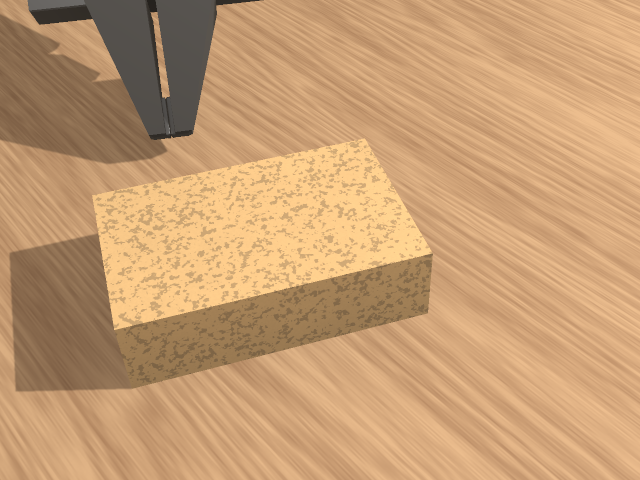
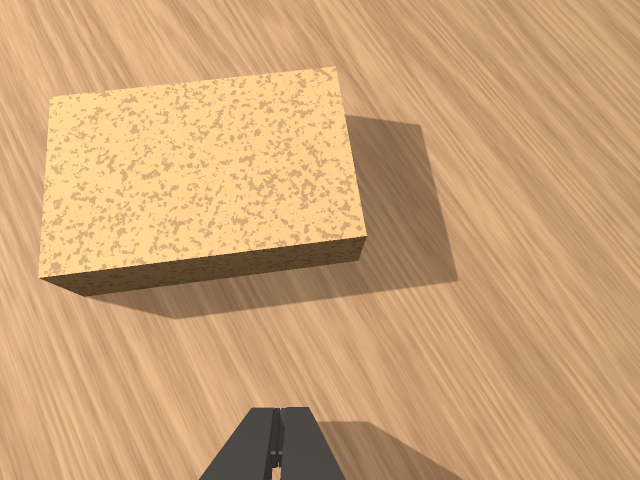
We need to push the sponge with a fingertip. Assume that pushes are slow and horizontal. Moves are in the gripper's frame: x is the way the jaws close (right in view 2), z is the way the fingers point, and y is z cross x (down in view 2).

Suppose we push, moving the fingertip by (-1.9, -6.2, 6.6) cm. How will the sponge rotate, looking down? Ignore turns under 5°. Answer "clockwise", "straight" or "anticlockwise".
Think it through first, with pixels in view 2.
The push goes from (281, 414) to (231, 147).
In view 2, it goes mostly up.
The center of mass is at (209, 181).
The push's line passes right of the center of mass.
Pushing up, right of the center of mass, turns it counterclockwise.
Answer: anticlockwise
